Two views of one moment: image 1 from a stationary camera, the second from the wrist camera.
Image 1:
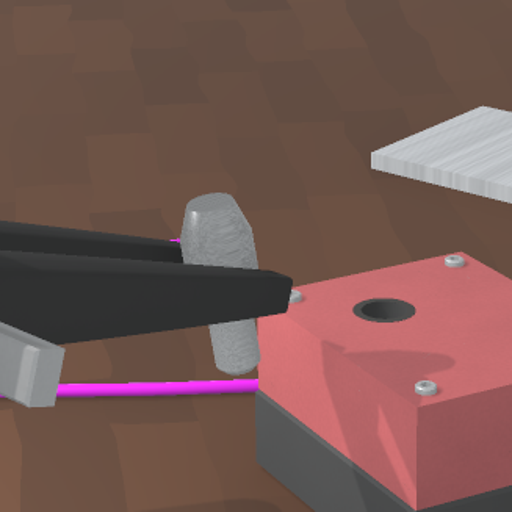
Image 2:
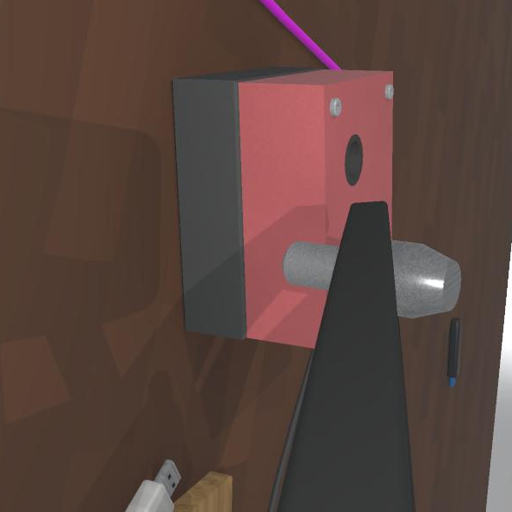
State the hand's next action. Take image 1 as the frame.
Swing the gripped plug's back end 8° right and 3° to the far side, pivoting on its tip. Shift the gripped plug 29.6 mm right and 32.8 mm to the far side. Then guide it straight in.
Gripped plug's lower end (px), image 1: (239, 367)
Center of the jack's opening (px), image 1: (384, 310)
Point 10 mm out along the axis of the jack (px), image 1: (384, 266)
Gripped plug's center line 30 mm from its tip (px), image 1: (214, 229)
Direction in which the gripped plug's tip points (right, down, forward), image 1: [0.17, 0.93, 0.32]
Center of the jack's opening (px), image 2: (354, 160)
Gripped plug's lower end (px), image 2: (290, 262)
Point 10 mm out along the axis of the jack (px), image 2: (391, 162)
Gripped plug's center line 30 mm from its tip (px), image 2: (423, 281)
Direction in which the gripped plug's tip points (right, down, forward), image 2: [-0.88, -0.07, 0.47]
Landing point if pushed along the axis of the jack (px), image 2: (283, 261)
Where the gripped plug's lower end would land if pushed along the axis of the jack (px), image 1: (239, 374)
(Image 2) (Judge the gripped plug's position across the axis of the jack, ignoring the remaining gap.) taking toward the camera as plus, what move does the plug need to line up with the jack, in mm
-36.7 mm
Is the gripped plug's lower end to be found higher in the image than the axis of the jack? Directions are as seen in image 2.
No
